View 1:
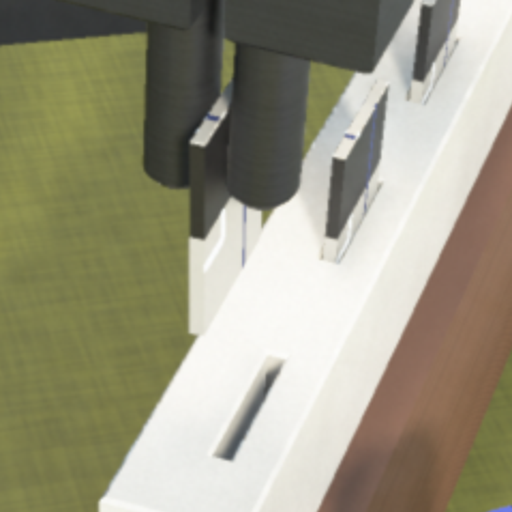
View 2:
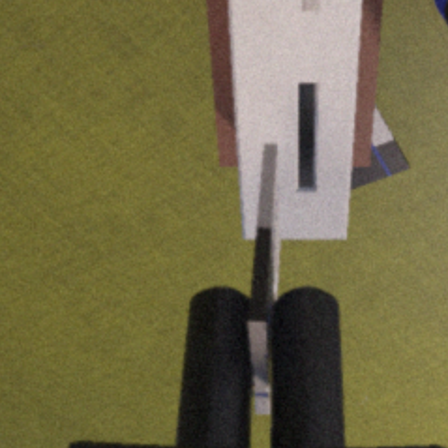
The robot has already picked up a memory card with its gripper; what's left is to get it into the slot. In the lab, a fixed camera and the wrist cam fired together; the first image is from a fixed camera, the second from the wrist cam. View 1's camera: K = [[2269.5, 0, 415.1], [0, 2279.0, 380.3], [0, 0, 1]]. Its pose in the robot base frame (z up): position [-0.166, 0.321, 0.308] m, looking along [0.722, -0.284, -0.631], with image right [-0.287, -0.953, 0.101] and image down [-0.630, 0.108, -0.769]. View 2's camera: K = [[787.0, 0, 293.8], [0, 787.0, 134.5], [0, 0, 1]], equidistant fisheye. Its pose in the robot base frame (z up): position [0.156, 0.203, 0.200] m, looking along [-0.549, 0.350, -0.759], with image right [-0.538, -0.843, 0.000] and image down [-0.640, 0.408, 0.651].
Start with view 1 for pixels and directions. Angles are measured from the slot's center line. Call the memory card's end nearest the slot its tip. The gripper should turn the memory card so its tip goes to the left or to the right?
So the tip goes to the left.
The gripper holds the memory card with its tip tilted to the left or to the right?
The tip is tilted to the right.
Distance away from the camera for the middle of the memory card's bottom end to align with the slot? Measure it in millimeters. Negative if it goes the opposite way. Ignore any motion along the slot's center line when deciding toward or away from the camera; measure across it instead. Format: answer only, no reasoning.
-5
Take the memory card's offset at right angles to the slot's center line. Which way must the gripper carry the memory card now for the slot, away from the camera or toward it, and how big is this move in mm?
Toward the camera, 5 mm.
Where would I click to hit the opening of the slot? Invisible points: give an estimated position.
(250, 403)
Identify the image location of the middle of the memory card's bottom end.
(226, 285)
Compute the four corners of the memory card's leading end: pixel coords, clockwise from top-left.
(247, 236), (260, 239), (204, 337), (190, 334)
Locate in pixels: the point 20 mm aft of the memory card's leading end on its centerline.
(227, 169)
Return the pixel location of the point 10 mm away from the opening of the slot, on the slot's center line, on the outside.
(253, 350)
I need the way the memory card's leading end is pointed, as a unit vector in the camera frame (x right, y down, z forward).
[-0.06, 0.76, 0.65]
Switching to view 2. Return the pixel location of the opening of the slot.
(306, 139)
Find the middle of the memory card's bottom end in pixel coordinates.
(272, 198)
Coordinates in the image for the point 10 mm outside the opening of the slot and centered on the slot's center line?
(307, 178)
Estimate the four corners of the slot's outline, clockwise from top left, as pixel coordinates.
(298, 83), (316, 83), (313, 189), (298, 189)
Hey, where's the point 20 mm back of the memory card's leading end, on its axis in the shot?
(265, 300)
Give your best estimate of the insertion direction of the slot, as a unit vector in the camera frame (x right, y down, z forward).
[0.00, -0.65, 0.76]
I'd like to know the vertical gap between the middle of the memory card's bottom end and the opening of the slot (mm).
18
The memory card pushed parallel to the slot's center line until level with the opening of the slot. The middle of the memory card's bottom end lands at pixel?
(274, 126)
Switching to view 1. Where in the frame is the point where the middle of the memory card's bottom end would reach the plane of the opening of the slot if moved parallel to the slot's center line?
(220, 381)
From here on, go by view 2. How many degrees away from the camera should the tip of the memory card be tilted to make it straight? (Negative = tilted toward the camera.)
2°
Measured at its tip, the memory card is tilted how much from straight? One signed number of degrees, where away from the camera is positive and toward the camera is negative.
-2°
